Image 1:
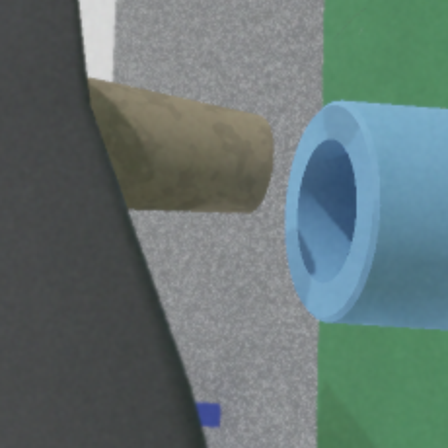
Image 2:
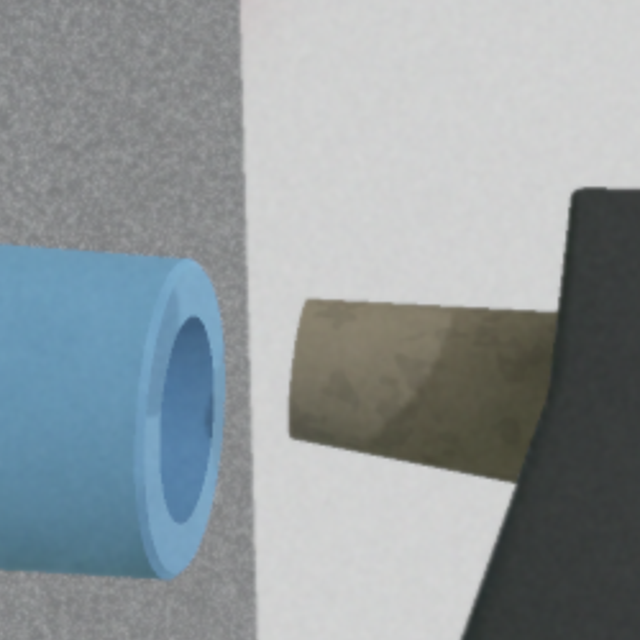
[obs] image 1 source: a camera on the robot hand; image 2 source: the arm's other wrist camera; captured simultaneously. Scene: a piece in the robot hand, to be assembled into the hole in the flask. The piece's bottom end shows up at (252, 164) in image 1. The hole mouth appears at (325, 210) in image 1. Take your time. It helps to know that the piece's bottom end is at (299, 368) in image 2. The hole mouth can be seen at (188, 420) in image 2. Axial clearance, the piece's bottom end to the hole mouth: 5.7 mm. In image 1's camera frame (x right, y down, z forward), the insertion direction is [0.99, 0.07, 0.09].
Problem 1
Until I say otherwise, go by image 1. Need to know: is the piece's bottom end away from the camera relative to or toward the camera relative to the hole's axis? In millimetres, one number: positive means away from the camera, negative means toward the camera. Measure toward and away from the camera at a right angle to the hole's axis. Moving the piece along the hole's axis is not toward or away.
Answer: 2.7
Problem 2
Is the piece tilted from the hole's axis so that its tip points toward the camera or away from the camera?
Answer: Away
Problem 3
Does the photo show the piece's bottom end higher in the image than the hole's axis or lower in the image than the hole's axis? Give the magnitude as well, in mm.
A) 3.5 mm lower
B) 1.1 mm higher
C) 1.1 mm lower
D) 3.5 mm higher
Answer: D
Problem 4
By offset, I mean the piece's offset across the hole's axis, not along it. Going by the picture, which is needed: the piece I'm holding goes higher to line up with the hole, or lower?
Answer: lower
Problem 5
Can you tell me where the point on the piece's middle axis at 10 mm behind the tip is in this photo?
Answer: (142, 150)
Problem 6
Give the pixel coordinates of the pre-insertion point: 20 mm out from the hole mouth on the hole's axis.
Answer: (93, 194)
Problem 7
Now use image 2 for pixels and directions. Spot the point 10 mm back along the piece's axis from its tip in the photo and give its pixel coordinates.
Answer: (465, 389)
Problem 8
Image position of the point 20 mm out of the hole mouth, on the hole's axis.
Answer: (531, 443)
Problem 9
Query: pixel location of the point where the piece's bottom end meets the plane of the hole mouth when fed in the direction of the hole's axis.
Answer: (203, 361)
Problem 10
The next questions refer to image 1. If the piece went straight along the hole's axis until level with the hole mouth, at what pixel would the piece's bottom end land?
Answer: (315, 169)
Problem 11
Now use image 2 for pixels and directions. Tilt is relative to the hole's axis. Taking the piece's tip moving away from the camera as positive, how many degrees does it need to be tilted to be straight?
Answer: 4°
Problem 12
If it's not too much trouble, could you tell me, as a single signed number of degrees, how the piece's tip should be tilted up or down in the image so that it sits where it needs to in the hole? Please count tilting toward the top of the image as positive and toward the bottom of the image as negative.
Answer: -3°
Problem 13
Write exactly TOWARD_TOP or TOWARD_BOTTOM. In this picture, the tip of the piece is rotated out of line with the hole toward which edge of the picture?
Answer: TOWARD_TOP
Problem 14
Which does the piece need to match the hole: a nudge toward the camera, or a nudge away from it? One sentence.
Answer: It needs a nudge toward the camera.
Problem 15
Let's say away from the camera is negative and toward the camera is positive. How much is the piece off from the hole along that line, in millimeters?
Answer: -2.6 mm
